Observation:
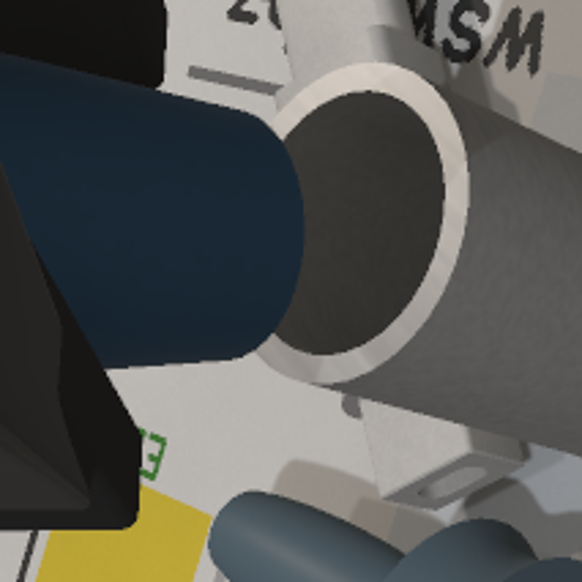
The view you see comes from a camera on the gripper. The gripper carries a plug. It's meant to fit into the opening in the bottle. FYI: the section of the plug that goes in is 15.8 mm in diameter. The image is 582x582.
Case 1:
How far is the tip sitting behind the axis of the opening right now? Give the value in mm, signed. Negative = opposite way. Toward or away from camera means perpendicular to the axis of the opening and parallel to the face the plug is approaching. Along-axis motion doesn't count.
-4.7

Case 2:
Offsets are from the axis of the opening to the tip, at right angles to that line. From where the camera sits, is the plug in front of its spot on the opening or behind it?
in front

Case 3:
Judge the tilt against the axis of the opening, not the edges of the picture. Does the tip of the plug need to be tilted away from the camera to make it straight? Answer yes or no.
yes

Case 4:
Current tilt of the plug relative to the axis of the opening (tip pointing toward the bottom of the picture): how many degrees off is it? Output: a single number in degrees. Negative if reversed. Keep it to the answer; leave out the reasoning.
-11

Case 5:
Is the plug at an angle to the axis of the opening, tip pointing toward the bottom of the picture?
No

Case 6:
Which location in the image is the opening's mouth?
x=340, y=222

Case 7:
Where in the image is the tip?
x=224, y=235

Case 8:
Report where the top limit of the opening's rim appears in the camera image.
x=384, y=93

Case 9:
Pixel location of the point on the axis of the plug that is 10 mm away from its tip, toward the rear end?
x=66, y=223

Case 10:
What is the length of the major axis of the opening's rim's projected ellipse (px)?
271 px

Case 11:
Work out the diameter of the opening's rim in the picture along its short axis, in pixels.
189 px

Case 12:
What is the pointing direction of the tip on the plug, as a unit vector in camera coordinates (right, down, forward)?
[0.69, -0.04, 0.72]

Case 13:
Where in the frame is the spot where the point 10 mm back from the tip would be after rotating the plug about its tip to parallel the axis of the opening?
x=80, y=186

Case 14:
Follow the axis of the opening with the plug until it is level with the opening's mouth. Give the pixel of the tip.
x=376, y=287
